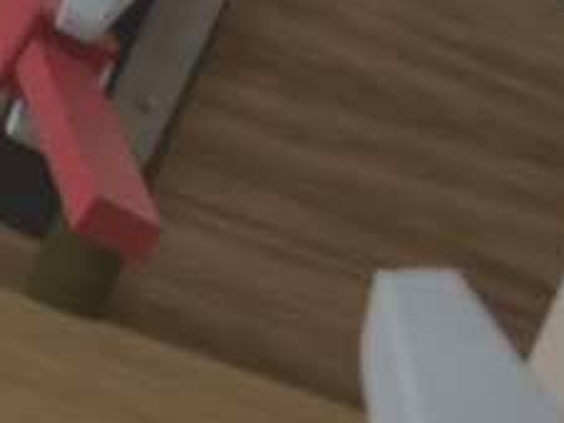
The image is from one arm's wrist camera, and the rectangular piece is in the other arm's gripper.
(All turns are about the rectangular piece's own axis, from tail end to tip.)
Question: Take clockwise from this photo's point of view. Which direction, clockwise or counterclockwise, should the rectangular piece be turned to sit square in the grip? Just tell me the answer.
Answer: Counterclockwise
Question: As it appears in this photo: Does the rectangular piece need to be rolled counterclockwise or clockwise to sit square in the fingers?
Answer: Counterclockwise
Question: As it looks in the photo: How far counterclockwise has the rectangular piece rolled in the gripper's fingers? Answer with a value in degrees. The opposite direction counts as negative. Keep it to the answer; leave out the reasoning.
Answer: -9
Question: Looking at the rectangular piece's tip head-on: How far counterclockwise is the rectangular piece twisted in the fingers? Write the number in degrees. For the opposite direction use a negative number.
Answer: -9
